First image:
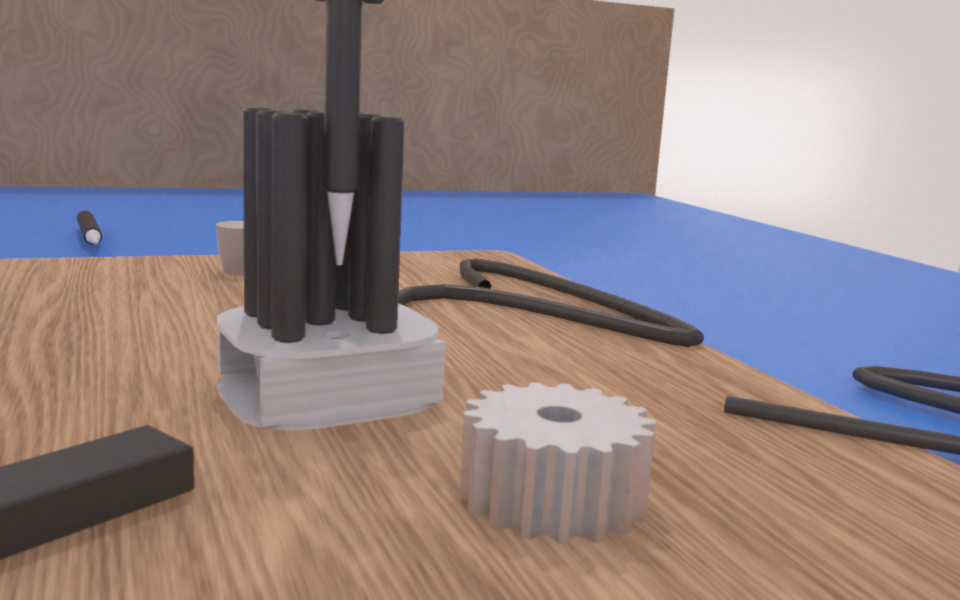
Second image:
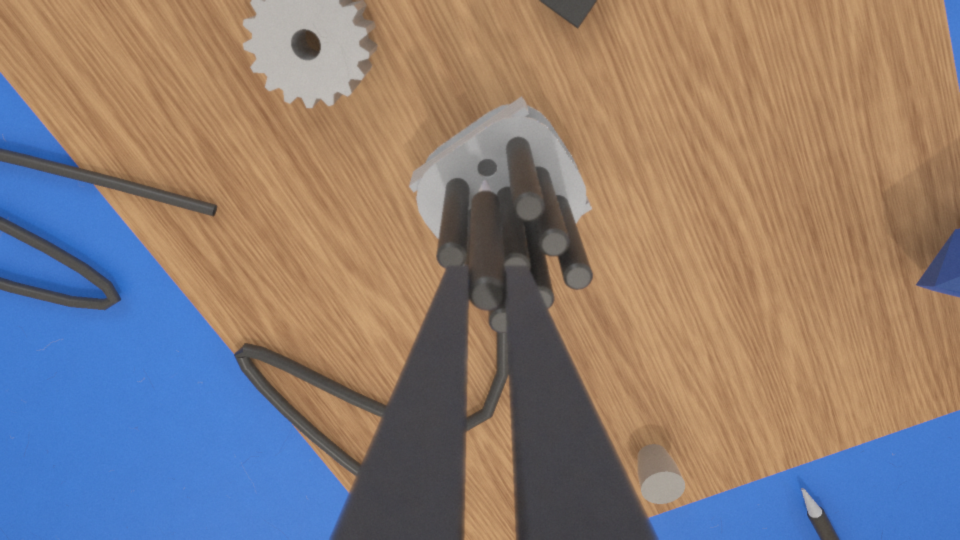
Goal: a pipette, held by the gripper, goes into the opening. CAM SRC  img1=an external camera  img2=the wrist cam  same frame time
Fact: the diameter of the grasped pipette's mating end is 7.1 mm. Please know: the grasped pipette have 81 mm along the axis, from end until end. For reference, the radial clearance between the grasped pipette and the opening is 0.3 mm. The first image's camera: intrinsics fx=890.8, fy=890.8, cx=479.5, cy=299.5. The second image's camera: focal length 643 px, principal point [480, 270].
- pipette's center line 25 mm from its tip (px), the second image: [485, 208]
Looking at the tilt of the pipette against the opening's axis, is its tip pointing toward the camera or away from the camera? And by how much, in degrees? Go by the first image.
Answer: 0.0 degrees
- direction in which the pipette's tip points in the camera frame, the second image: [0.00, -0.45, 0.89]
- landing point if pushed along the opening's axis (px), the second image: [484, 163]
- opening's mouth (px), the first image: [336, 334]
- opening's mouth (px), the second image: [487, 168]
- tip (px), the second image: [485, 181]
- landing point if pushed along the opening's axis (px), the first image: [337, 337]
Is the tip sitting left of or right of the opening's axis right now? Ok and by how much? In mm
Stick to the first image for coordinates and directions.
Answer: right, 0.5 mm
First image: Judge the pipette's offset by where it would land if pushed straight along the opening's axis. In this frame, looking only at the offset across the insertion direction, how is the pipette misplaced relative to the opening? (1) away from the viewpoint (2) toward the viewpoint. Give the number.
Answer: 2
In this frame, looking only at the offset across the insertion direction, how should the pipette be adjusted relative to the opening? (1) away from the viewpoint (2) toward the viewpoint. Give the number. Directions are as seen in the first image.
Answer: 1
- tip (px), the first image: [339, 264]
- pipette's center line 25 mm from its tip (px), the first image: [341, 173]
